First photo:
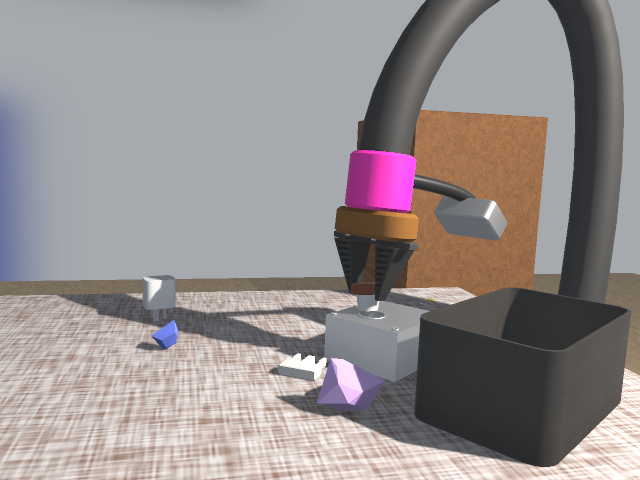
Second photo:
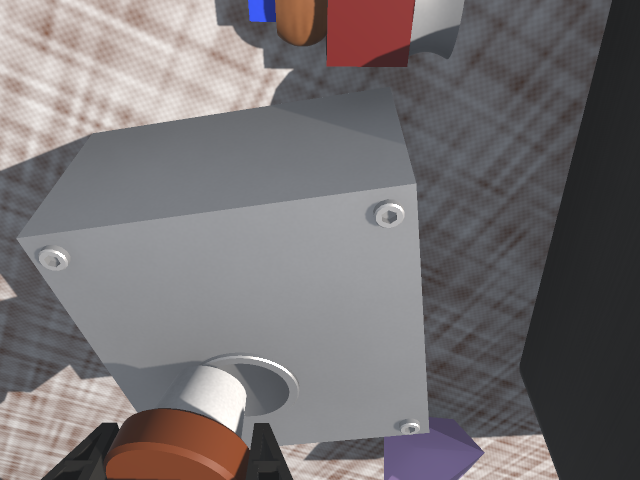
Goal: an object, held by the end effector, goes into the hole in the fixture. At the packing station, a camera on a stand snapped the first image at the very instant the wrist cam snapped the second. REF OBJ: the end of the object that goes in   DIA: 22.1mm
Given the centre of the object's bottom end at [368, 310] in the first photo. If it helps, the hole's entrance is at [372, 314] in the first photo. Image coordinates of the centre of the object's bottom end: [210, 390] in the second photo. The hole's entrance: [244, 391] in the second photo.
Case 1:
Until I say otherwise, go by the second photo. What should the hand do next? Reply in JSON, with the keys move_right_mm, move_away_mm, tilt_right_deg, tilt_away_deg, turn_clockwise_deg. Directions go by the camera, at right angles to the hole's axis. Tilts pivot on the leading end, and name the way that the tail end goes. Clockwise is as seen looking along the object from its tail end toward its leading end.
{"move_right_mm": 8.4, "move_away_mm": 1.3, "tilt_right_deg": 9, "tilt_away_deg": 1, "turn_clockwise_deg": 0}

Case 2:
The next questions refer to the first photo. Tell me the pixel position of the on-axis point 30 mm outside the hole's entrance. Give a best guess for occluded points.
[373, 282]

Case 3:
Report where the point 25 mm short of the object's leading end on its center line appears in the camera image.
[367, 284]

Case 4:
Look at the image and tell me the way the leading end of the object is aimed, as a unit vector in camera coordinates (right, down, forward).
[0.03, 1.00, 0.00]

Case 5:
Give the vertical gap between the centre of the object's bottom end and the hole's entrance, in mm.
1.6 mm

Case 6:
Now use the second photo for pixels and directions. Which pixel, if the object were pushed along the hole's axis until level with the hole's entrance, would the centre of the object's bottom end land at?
[211, 384]

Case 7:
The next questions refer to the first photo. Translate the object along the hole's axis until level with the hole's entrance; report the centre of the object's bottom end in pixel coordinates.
[368, 311]

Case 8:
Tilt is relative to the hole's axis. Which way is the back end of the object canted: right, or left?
It's canted left.

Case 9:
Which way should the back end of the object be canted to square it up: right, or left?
It should be canted right.

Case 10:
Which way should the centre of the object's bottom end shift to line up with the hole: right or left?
right

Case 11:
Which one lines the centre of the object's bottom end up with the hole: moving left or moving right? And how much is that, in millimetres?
right, 3.9 mm

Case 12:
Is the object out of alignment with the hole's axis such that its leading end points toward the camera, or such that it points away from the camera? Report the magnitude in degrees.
toward, 8 degrees

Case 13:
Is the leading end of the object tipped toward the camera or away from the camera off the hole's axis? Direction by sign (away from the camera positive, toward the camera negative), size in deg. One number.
-8
